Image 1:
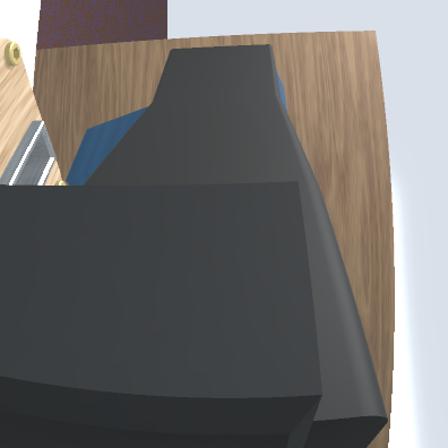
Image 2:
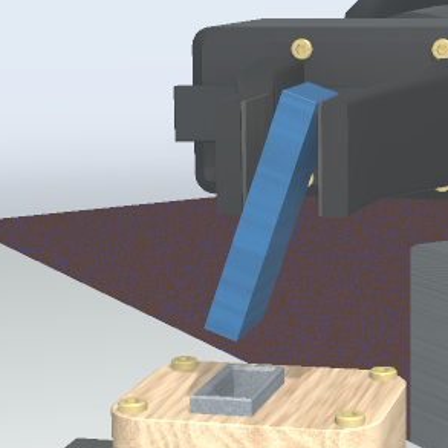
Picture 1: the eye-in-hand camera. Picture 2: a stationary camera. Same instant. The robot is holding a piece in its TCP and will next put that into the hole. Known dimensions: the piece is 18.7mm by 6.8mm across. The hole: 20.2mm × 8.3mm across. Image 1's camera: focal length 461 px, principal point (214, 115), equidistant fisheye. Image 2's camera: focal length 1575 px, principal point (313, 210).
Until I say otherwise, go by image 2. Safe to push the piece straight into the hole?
Not yet. Swing the piece's back end 19° left and 6° farther from the camera, pivoting on its tip. Move the piece 1 mm right and 2 mm farther from the camera. Then guide it straight in.
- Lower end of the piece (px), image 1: (83, 163)
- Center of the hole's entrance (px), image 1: (35, 170)
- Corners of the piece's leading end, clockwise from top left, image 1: (86, 129), (100, 149), (81, 201), (64, 180)
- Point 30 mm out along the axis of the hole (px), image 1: (156, 168)
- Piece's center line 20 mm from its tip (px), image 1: (156, 139)
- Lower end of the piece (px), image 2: (234, 324)
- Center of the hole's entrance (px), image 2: (238, 380)
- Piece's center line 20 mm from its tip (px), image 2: (265, 231)
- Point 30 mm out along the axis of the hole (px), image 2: (235, 232)
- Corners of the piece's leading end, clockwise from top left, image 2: (203, 329), (232, 307), (262, 320), (236, 342)
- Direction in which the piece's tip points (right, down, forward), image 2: [-0.31, 0.92, 0.23]
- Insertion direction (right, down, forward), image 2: [0.01, 0.99, 0.17]
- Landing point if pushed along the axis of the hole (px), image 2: (235, 383)
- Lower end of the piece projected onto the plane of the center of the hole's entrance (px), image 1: (38, 164)

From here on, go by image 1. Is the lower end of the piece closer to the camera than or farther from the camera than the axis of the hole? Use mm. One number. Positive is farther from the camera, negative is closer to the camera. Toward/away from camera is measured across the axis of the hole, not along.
2

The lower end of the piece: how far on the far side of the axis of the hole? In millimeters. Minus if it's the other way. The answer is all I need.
2
